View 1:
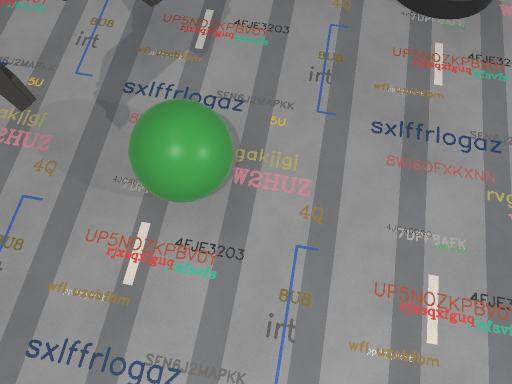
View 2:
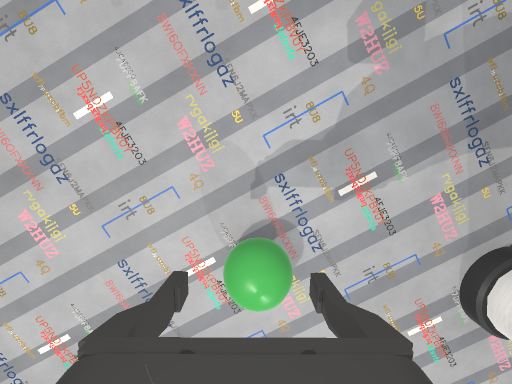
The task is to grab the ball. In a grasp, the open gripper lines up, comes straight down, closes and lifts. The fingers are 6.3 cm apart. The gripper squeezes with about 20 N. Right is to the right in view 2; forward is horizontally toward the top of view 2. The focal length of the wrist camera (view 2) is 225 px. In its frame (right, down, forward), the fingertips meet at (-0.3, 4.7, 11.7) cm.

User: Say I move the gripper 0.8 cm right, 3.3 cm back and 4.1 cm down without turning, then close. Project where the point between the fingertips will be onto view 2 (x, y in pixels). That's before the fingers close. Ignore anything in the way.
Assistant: (261, 292)

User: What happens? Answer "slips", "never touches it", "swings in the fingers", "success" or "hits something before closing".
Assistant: slips
